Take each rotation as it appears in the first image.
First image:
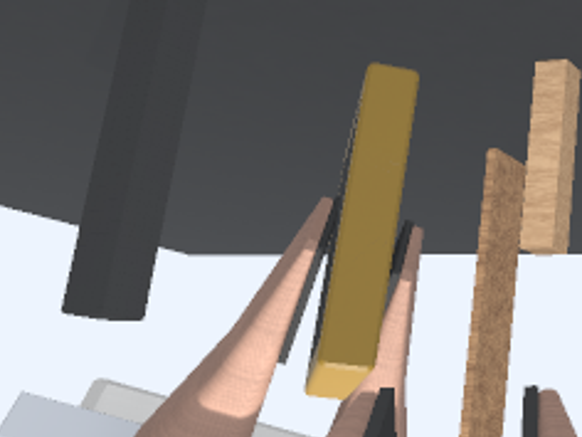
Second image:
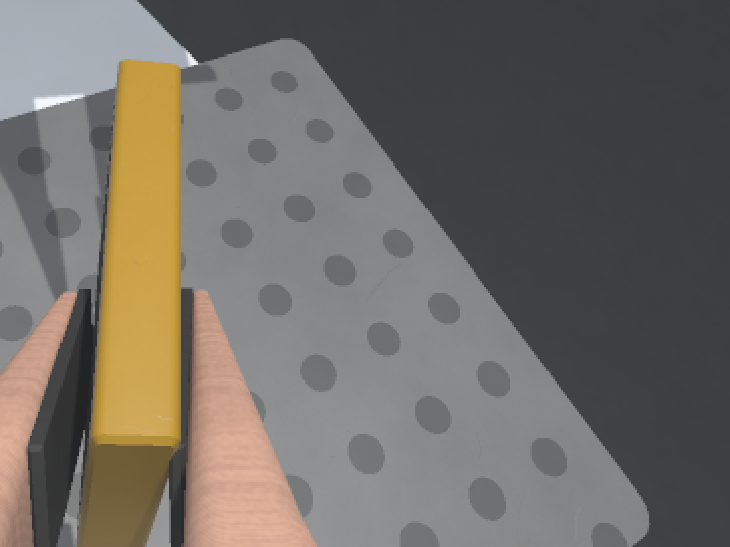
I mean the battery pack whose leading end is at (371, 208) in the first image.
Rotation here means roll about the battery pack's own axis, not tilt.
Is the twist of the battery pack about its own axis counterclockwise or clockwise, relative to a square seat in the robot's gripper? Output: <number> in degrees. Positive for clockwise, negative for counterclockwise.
-9
